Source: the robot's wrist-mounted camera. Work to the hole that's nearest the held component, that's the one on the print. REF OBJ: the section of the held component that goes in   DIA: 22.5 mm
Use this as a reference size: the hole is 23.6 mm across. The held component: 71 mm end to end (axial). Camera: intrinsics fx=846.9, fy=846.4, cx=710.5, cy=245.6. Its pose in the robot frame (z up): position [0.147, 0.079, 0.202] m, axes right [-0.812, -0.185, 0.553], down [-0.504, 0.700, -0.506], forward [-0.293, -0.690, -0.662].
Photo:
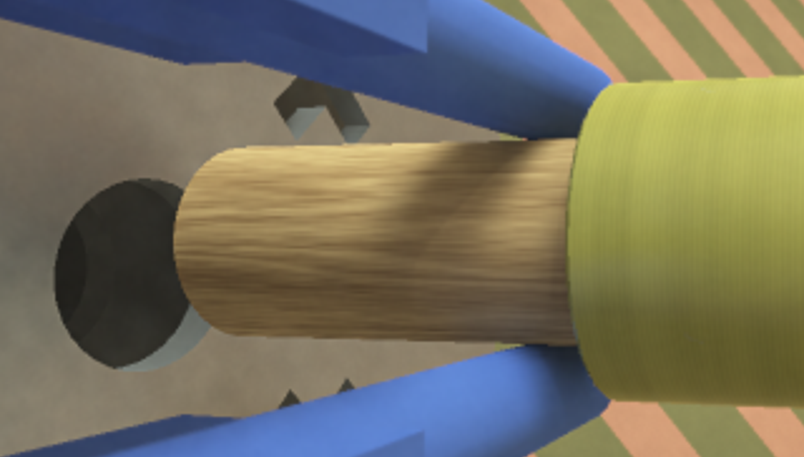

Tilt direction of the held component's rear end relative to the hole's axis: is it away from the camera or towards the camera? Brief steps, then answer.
Leading end at (236, 242)
50 mm back along its center line: (636, 242)
If it were straight, that would be at (630, 249)
The difference has a component of 6.2 px away from the camera
At about 3.11 px/mm, that's 6.2 / 3.11 = 2.0 mm
Its rear end leans asin(2.0 / 50) = 2° that way, so its leading end points towards the camera
So: Away

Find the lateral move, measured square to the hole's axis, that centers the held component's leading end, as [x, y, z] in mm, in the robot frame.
[-1.5, 3.7, -1.6]

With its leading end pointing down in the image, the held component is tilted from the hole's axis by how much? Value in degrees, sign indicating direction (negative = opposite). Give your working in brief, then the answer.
Leading end at (236, 242)
50 mm back along its center line: (636, 242)
If it were straight, that would be at (630, 249)
The difference has a component of 8.0 px up in the image
At about 9.34 px/mm, that's 8.0 / 9.34 = 0.9 mm
Its rear end leans asin(0.9 / 50) = 1° that way, so its leading end points down in the image
So: 1

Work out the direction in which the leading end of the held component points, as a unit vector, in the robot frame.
[0.74, 0.04, -0.68]

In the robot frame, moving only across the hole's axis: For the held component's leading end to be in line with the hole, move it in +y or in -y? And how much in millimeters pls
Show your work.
Move down in the image ≈ 4.2 mm, along [-0.47, 0.73, -0.50]
Move away from the camera ≈ -0.9 mm, along [-0.50, -0.69, -0.53]
y: 4.2 × 0.73 + -0.9 × -0.69 = 3.7 mm
So: +y, 3.7 mm

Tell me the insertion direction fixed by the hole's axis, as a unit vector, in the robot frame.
[0.73, 0.00, -0.69]
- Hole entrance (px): (149, 274)
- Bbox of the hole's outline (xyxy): [54, 178, 225, 371]
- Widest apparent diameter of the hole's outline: 194 px
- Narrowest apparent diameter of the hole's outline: 171 px
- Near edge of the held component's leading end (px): (173, 238)
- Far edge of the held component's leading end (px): (289, 245)
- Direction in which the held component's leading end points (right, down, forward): [-0.98, 0.00, 0.20]
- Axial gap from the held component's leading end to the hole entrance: 11.7 mm
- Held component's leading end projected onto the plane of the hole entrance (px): (157, 240)
